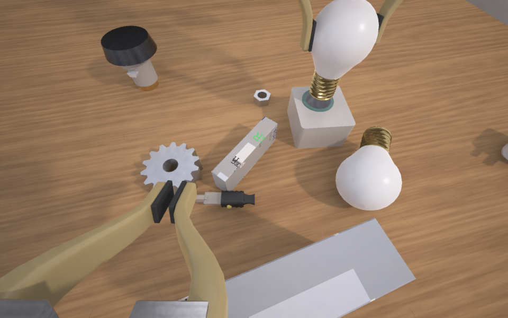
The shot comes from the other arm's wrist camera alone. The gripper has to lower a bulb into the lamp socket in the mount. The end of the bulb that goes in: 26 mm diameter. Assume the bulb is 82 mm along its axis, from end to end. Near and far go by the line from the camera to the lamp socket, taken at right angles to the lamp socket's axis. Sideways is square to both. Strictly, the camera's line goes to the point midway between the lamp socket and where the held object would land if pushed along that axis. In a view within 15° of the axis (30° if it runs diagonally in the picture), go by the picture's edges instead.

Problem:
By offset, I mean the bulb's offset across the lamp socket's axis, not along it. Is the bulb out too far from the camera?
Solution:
Yes
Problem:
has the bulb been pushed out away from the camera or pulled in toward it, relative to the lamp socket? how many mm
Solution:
pushed out away from the camera, 2 mm
